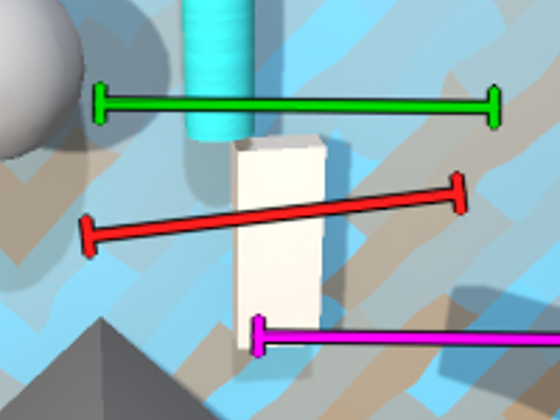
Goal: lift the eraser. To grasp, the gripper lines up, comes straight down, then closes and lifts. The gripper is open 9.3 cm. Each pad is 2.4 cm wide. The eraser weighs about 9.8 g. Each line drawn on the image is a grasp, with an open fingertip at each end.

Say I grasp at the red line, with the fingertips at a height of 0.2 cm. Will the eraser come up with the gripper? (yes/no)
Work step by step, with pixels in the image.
Open fingertips: [88, 236] and [458, 193]
Way in: clear.
The fingers overlap it by 0.9 cm from their tips.
Width at the pads: 2.1 cm
Once gripped, the pads press on it head-on.
Weight: about 9.8 g
Center of mass: [276, 243], 0.6 cm horizontally from the middle of where it's gripped
The pads can hold that.
Answer: yes
